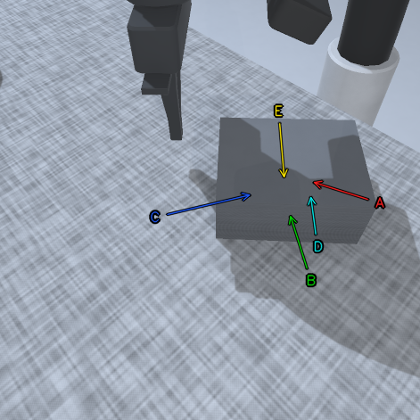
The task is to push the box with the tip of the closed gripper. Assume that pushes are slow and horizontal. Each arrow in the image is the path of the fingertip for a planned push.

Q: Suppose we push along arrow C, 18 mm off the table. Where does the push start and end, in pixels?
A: From [167, 214] to [249, 195]

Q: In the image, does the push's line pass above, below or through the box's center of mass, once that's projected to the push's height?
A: Through it

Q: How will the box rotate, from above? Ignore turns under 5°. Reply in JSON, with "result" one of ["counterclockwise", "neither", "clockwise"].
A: {"result": "neither"}
